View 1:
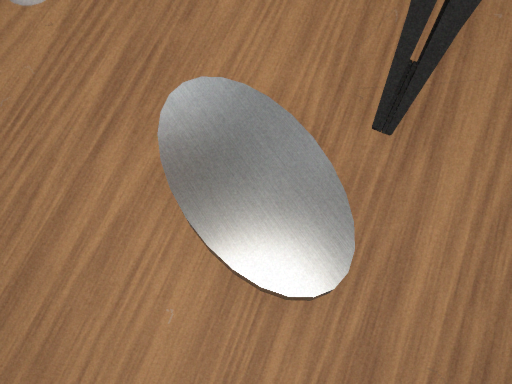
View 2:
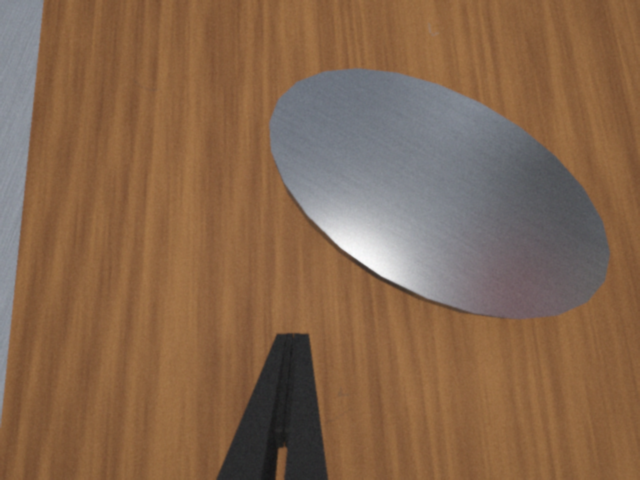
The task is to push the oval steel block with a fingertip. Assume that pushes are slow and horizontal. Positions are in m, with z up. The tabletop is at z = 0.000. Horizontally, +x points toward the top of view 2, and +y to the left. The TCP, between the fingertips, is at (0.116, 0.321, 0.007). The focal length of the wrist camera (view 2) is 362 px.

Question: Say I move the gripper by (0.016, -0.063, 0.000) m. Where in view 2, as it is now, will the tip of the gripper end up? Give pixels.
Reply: (482, 289)

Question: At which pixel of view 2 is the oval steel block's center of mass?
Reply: (428, 191)

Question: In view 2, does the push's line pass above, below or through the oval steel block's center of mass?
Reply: Below it

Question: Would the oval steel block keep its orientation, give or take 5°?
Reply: No
